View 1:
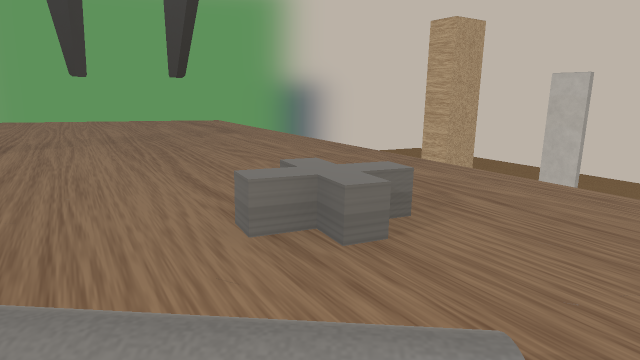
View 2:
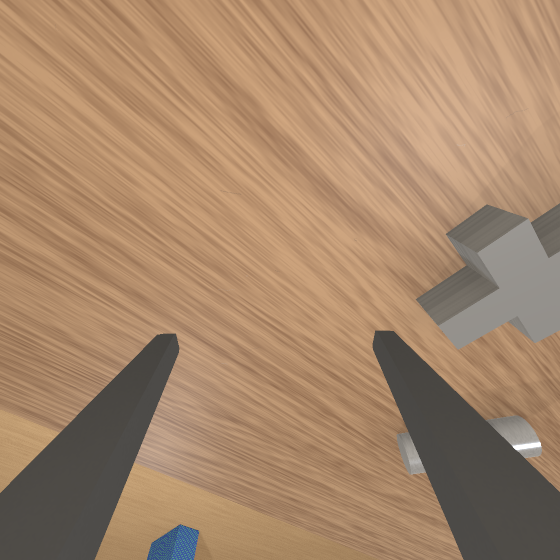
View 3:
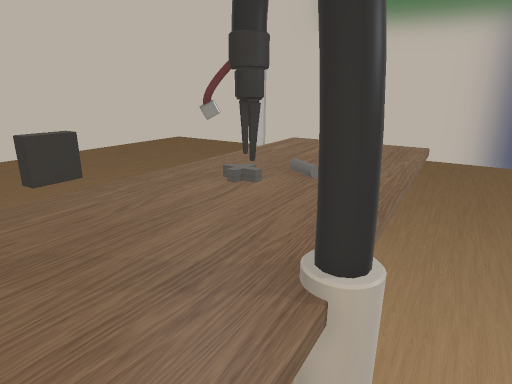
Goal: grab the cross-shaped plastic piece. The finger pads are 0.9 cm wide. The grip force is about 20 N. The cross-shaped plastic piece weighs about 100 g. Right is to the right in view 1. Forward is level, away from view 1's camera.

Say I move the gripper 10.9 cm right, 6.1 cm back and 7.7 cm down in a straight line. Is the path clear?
No.
